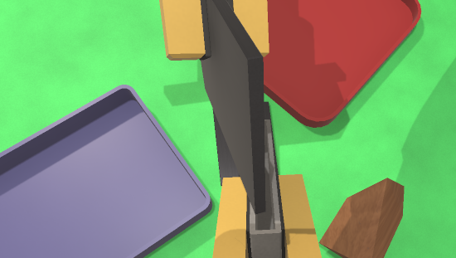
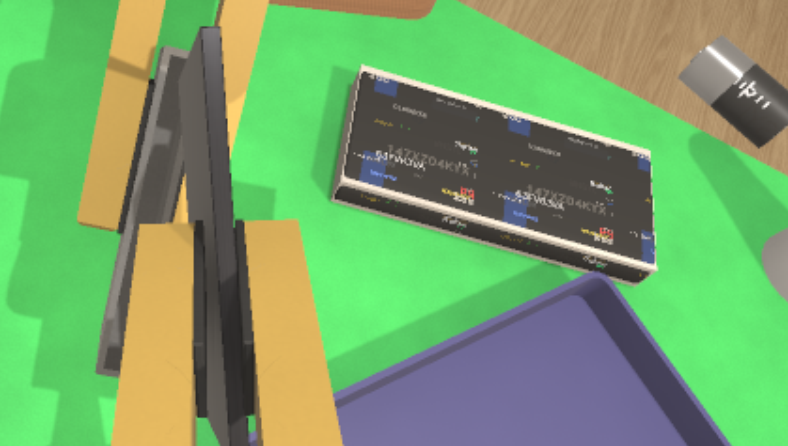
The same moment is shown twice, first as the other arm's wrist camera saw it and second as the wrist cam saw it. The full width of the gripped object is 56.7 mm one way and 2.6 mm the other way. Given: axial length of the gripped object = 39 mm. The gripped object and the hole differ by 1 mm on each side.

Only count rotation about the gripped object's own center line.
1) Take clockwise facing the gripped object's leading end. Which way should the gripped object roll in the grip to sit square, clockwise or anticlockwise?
Anticlockwise

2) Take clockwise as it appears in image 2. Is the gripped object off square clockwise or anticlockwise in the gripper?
Anticlockwise

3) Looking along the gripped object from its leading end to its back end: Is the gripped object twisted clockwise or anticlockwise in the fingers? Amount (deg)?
Clockwise, 2°

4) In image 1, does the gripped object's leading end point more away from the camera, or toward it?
Away
